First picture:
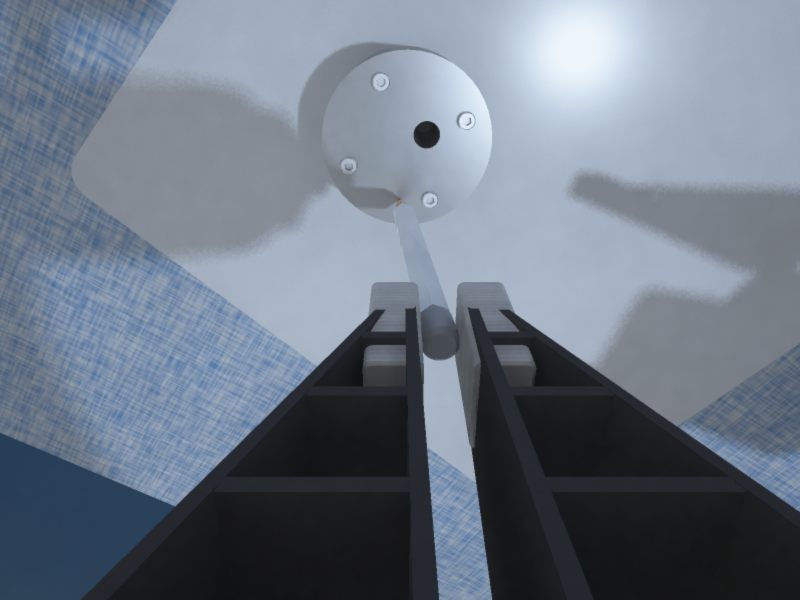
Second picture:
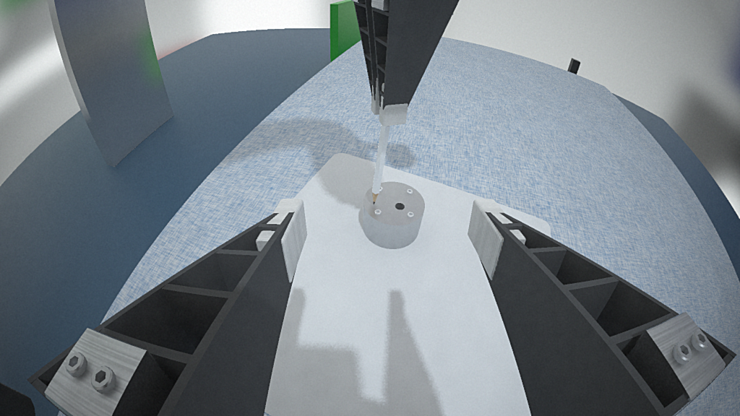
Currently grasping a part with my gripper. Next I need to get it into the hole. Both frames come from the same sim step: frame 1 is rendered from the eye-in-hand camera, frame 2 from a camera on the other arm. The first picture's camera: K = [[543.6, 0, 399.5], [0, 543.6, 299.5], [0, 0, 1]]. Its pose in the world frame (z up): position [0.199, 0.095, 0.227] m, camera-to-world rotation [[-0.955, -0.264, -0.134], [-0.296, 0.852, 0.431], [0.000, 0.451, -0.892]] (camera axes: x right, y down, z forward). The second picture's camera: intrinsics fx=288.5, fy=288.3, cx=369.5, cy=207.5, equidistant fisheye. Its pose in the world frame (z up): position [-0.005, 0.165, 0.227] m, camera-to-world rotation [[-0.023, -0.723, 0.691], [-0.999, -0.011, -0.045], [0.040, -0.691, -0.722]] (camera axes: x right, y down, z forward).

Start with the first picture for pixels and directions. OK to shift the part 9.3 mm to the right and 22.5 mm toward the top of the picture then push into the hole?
No. Tilt the part's rear end 4° to the left, pivoting on its leading end. Then make that move, and push it straight in.
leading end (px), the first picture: (399, 199)
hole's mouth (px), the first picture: (426, 134)
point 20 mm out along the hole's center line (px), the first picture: (429, 146)
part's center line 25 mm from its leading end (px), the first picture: (405, 219)
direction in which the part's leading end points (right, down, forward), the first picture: [-0.08, -0.43, 0.90]
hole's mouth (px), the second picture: (399, 206)
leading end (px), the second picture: (373, 204)
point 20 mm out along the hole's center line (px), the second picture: (402, 190)
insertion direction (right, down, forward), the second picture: [-0.04, 0.69, 0.72]
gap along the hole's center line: 0.2 mm
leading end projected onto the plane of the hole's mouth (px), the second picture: (373, 204)
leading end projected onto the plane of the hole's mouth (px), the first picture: (399, 199)
